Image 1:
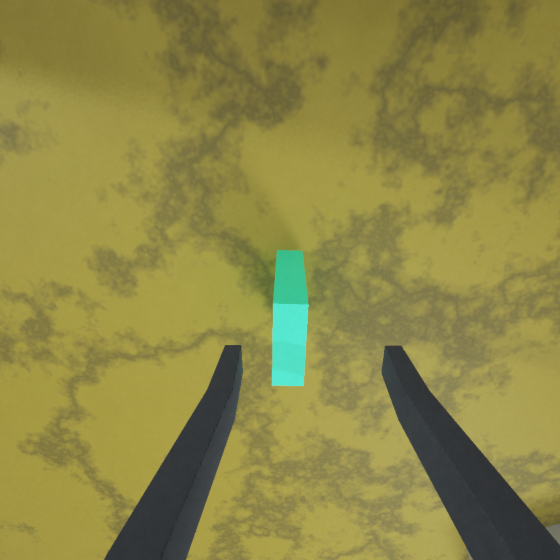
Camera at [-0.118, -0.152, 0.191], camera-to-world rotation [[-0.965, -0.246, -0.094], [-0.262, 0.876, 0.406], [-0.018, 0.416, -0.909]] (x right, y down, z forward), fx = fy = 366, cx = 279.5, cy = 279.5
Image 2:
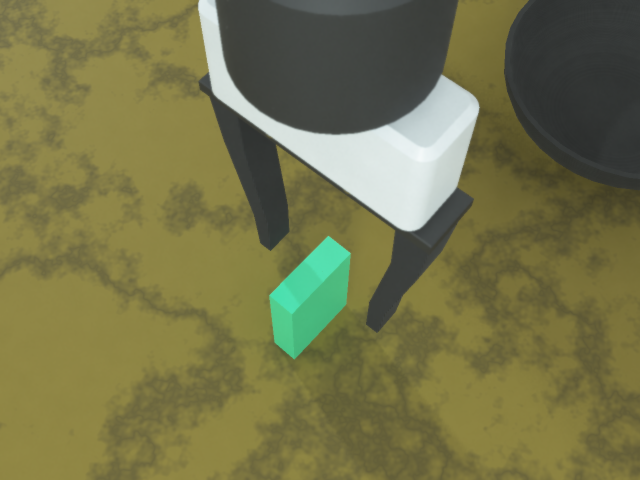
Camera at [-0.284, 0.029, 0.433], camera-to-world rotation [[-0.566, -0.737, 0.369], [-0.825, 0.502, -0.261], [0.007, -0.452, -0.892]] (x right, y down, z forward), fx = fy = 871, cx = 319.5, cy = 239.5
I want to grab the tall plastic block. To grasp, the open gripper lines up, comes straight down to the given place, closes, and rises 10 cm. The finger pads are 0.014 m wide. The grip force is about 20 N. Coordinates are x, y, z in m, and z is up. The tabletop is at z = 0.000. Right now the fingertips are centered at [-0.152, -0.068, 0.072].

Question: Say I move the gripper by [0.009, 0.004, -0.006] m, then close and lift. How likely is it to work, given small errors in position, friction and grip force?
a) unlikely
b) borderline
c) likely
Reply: a

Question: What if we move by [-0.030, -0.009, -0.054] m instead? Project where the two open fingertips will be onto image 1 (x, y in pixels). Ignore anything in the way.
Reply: [311, 295] and [417, 295]

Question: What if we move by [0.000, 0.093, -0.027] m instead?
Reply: [211, 459] and [309, 459]
